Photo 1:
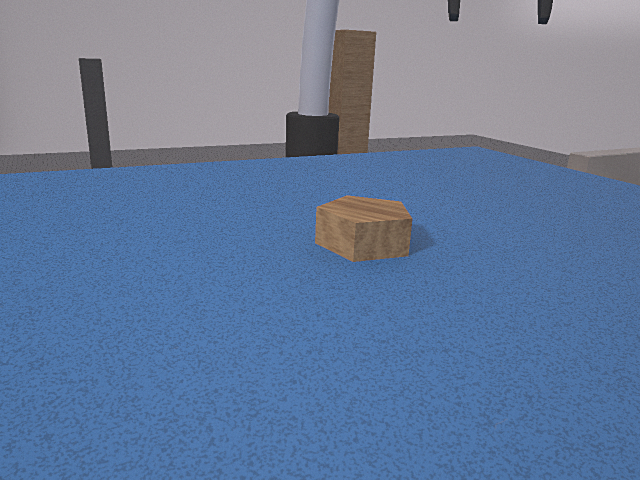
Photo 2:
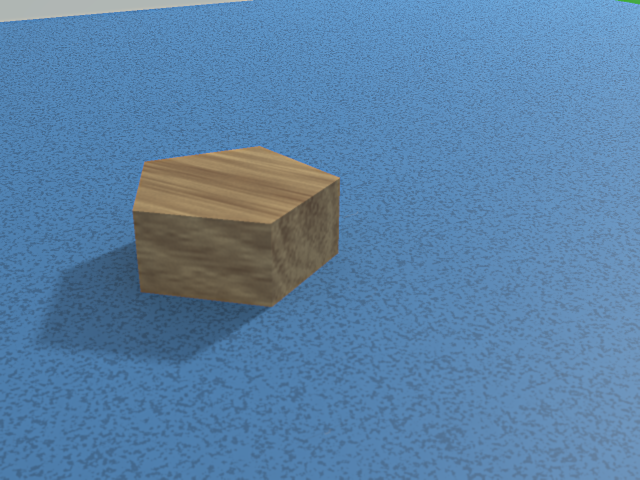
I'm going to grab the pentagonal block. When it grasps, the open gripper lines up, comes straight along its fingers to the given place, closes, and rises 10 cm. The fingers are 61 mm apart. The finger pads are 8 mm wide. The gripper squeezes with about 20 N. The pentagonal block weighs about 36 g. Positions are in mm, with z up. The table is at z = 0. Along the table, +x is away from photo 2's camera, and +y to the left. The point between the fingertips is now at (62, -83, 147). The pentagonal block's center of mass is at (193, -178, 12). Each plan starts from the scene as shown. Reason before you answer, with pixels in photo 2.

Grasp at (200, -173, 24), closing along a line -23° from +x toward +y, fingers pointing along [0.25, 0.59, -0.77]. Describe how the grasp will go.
Open fingertips: (156, 210) and (259, 142)
Their height above the table: 24 mm
Way in: a finger hits the pentagonal block at (171, 214).
Answer: A finger hits the pentagonal block on the way in.

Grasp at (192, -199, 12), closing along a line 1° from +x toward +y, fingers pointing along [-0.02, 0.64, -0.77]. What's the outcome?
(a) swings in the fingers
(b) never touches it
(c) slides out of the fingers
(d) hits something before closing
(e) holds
Open fingertips: (300, 185) and (301, 272)
Their height above the table: 12 mm
Way in: clear.
The fingers overlap it by 17 mm from their tips.
They meet a corner or a slope.
That's too steep for friction to hold.
Answer: c
